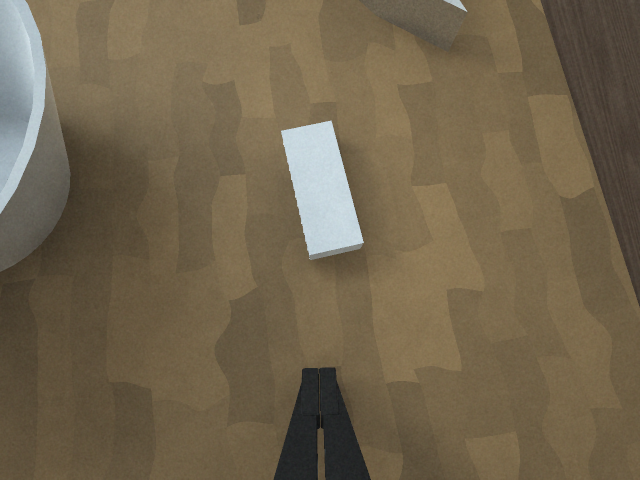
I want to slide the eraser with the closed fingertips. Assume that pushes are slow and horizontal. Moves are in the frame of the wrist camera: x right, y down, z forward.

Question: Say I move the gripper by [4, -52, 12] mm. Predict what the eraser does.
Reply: It slides along with almost no turn.

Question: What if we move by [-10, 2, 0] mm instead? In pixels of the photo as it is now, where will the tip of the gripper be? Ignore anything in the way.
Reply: [292, 379]
